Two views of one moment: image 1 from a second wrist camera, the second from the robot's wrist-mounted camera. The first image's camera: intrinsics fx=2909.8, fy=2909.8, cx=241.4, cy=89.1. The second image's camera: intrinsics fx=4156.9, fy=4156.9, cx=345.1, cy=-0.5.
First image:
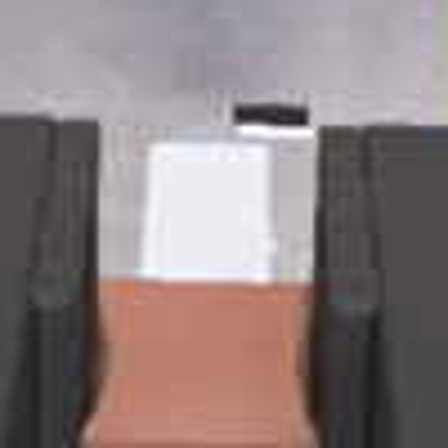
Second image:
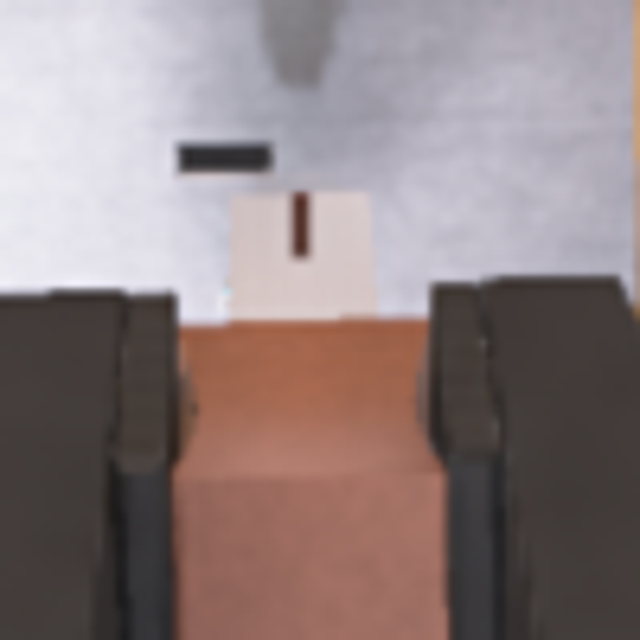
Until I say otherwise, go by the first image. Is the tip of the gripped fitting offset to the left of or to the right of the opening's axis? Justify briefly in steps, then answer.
Tip at (209, 126), opening at (271, 118)
Gap along the axis ≈ 2.4 mm
Pushed straight in, it lands at (209, 111)
Its miss has a component of 61.4 px to the left
Scale that way ≈ 18.27 px/mm
Offset = 61.4 / 18.27 = 3.4 mm
Final answer: Left

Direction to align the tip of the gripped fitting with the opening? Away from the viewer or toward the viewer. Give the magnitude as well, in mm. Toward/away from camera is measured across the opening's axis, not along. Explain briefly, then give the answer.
The first image: tip at (209, 126), opening at (271, 118)
The second image: tip at (299, 179), opening at (224, 159)
Let g be the gap along the axis, d the offset away from the first image's camera, and s the offset to the right in the first image
s ≈ -3.4 mm
In the first image it looks 0.3 mm out along the axis: 0.35 g + 0.94 d + 0.03 s = 0.3
In the second image it looks 0.8 mm out along the axis: 0.29 g - 0.95 d + 0.09 s = 0.8
Solving: g = 2.3 mm, d = -0.4 mm
Final answer: Away, 0.4 mm

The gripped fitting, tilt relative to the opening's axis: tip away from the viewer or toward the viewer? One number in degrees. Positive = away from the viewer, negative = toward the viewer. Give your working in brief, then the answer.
If it were straight, the gripped fitting would be seen about 21° from end-on
It's seen about 20° from end-on
Its rear end leans 21 - 20 = 1° toward the viewer, so its tip points away from the viewer
Final answer: 1

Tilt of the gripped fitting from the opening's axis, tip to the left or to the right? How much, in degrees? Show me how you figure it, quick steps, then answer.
Tip at (209, 126)
30 mm back along its center line: (202, 362)
If it were straight, that would be at (202, 367)
The difference has a component of 0.2 px to the right
At about 22.61 px/mm, that's 0.2 / 22.61 = 0.0 mm
Its rear end leans asin(0.0 / 30) = 0° that way
Final answer: 0°

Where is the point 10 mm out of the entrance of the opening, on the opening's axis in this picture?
(273, 187)

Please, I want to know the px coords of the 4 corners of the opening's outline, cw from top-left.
(233, 106), (309, 108), (308, 131), (232, 129)

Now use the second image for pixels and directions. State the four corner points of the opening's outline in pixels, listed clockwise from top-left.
(177, 146), (270, 143), (270, 172), (178, 174)

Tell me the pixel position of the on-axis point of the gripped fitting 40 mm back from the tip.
(308, 519)

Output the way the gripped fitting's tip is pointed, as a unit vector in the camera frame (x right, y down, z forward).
[-0.02, -0.26, 0.97]

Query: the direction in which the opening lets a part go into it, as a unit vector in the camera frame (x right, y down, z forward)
[-0.02, -0.25, 0.97]

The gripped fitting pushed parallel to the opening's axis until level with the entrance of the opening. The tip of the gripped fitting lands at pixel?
(299, 164)
